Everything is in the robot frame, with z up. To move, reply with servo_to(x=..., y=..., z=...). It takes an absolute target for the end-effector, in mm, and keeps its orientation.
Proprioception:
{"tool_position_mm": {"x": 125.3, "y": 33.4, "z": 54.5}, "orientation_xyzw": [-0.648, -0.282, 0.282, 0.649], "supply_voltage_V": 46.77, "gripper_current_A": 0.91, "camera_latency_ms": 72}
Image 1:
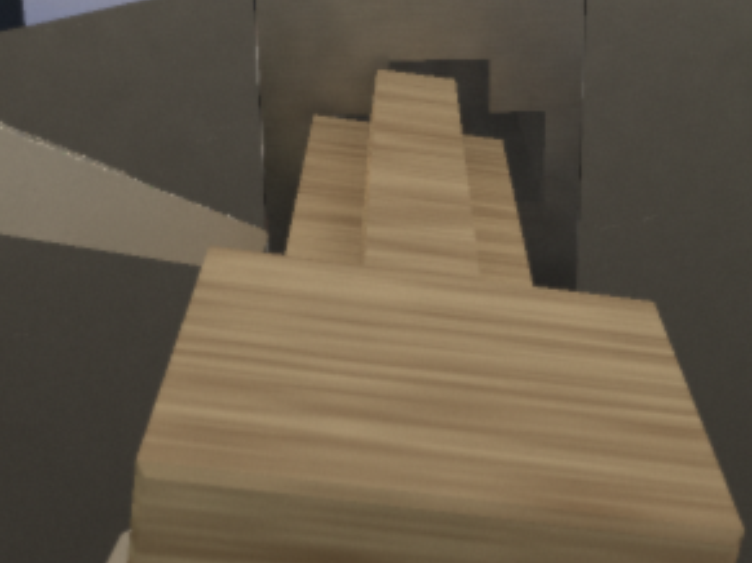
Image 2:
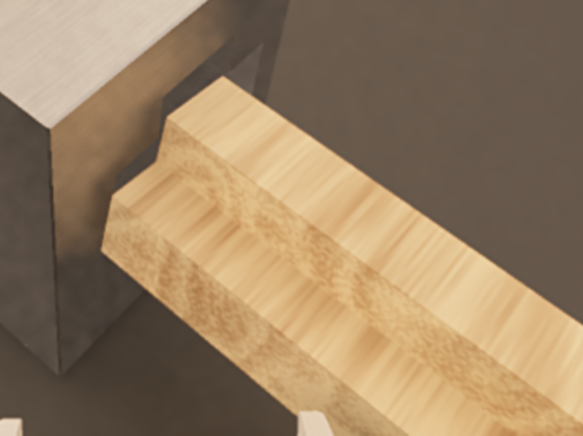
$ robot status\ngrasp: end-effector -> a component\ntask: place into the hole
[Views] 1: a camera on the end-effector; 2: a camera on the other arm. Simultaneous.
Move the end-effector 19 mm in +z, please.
servo_to(x=125.3, y=33.4, z=73.5)
